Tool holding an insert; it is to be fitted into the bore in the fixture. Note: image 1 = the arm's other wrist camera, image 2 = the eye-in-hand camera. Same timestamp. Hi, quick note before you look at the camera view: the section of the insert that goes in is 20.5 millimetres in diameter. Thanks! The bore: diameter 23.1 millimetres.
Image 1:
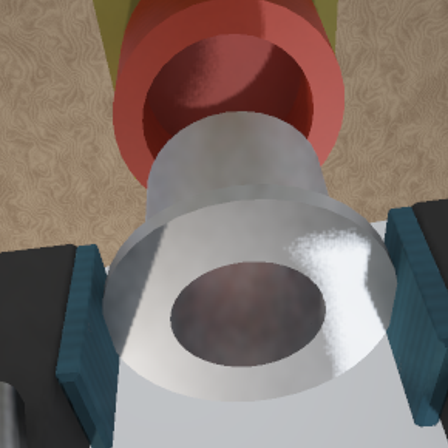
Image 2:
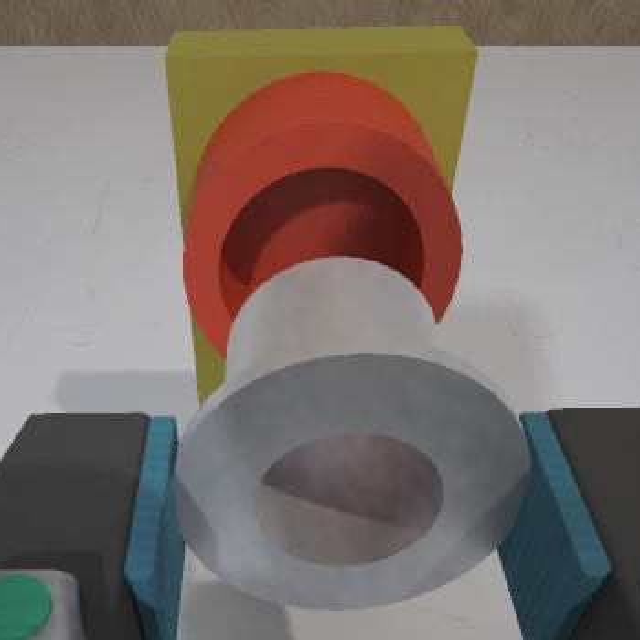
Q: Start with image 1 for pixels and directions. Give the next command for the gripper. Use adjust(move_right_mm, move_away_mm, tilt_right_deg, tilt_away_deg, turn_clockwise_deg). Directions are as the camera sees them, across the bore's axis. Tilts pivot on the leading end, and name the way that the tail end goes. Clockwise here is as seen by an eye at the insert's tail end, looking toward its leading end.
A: adjust(0.2, 0.0, 0, 0, 0)
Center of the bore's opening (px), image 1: (227, 123)
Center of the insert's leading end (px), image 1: (233, 193)
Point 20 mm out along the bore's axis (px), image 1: (237, 213)
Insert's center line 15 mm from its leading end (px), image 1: (243, 281)
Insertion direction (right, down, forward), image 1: [0.01, -0.76, 0.65]
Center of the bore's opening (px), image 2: (320, 276)
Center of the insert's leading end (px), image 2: (331, 358)
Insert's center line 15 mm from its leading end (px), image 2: (342, 461)
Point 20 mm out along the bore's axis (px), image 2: (332, 382)
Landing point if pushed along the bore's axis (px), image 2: (322, 276)
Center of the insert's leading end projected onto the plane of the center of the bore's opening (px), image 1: (226, 123)
